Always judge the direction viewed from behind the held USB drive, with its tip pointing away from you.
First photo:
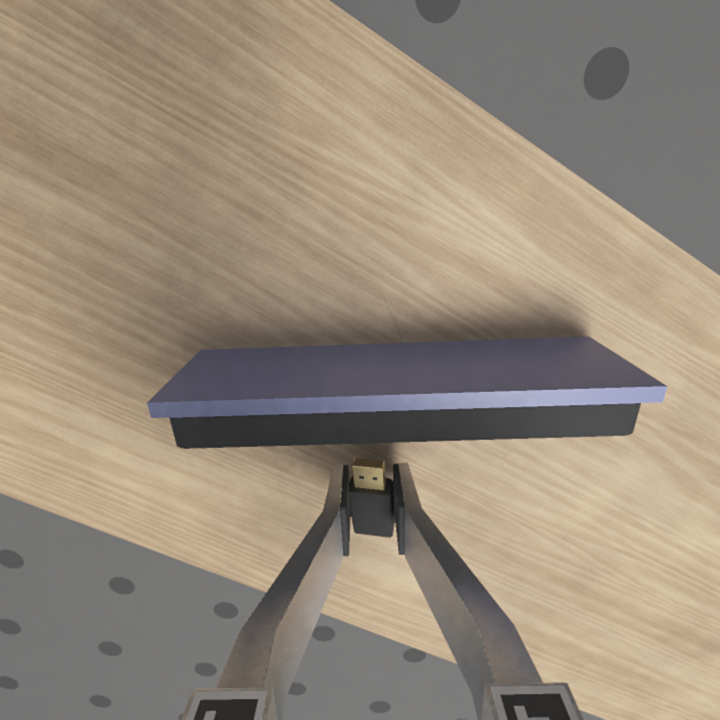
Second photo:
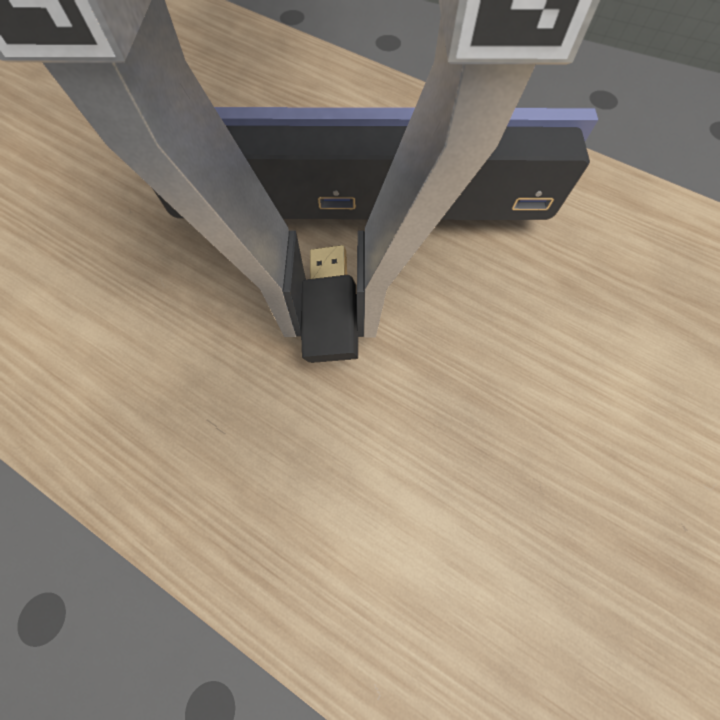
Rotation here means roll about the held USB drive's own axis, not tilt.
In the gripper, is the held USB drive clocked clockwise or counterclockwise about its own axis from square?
counterclockwise

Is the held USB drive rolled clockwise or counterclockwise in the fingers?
counterclockwise
